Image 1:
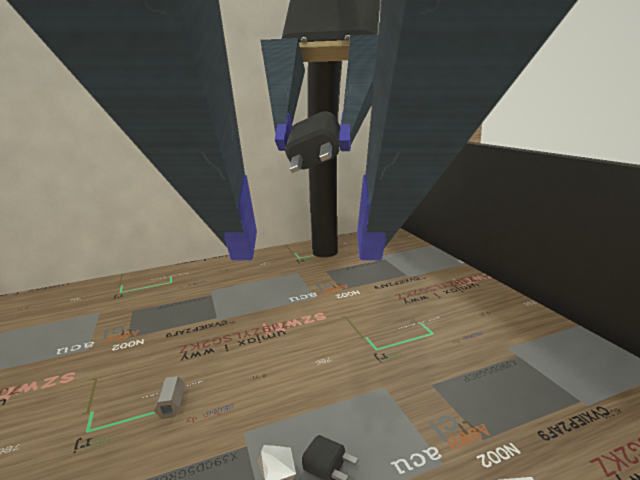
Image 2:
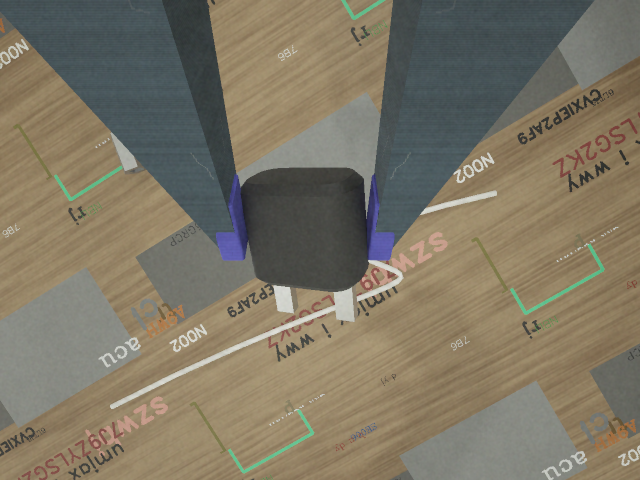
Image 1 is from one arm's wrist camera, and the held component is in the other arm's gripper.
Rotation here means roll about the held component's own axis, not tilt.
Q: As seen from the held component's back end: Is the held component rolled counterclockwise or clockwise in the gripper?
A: clockwise
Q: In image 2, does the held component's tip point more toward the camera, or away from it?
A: away
